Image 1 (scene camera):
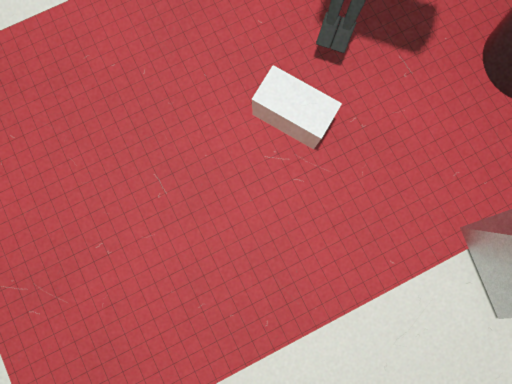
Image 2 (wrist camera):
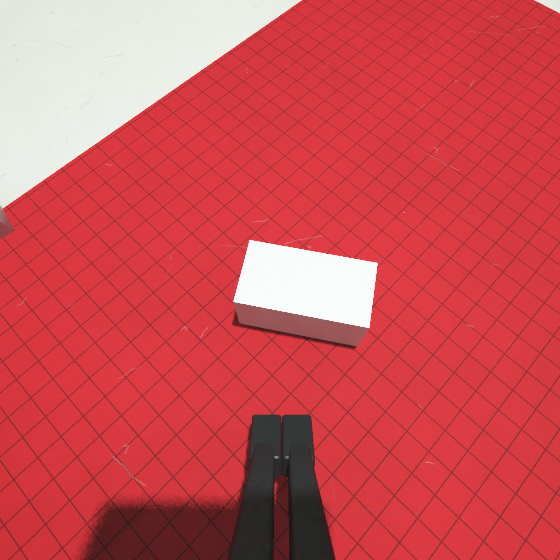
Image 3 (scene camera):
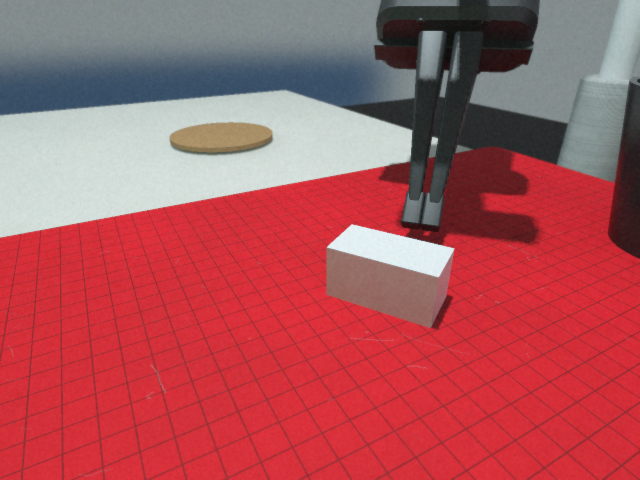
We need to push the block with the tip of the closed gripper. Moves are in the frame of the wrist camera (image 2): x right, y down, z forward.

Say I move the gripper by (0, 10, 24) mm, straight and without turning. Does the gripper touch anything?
Yes.
